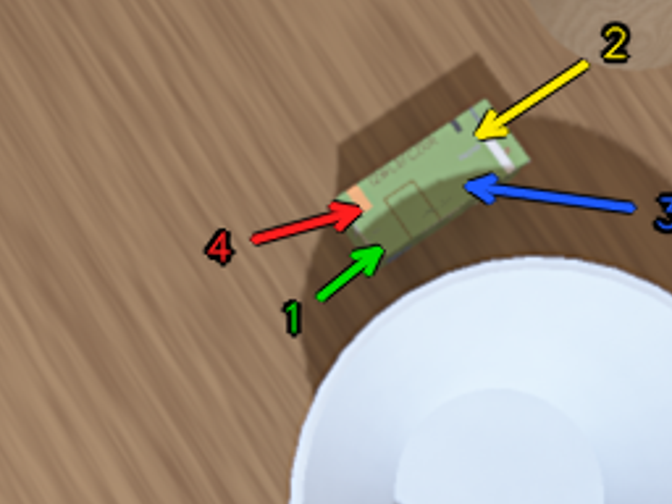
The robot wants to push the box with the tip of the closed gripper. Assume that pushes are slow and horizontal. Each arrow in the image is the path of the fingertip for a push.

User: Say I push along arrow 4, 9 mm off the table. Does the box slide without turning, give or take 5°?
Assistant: Yes.
